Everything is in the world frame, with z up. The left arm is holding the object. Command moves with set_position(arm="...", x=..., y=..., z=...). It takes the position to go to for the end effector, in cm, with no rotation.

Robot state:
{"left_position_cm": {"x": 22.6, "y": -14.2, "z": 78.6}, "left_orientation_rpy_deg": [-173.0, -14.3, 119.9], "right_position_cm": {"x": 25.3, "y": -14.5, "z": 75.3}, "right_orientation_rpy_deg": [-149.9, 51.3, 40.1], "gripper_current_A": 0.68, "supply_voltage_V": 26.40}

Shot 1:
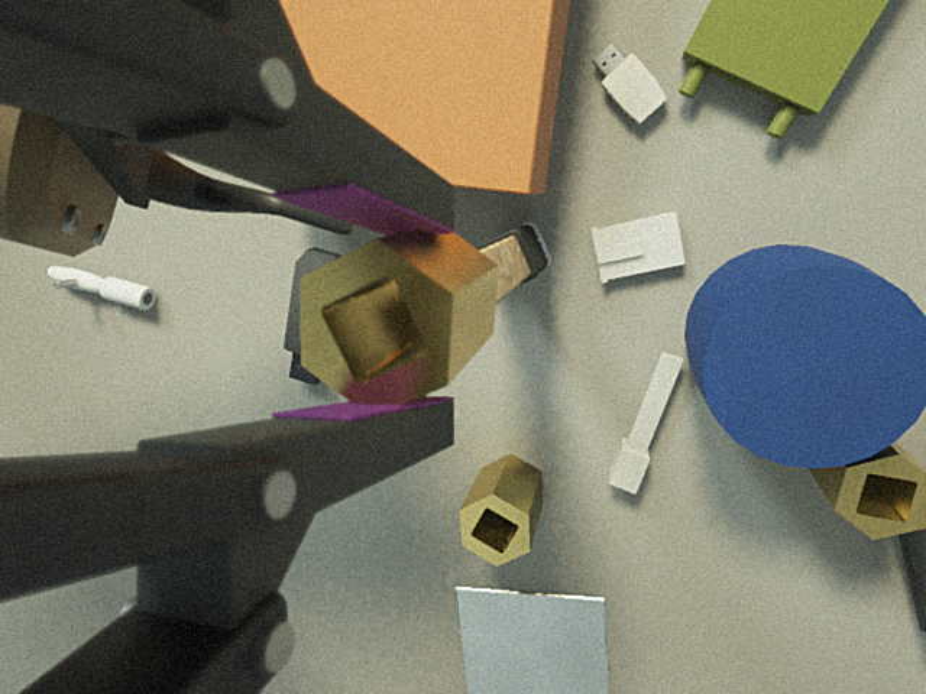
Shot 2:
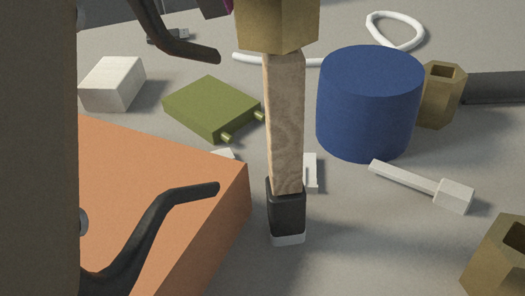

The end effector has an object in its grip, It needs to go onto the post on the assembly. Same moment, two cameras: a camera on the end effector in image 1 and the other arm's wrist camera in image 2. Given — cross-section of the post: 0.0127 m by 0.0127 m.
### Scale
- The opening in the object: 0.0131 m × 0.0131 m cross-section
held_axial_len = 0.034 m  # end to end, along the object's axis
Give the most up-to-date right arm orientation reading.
[-149.9, 51.3, 40.1]
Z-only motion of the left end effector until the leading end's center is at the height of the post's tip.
set_position(arm="left", x=22.6, y=-14.2, z=78.2)
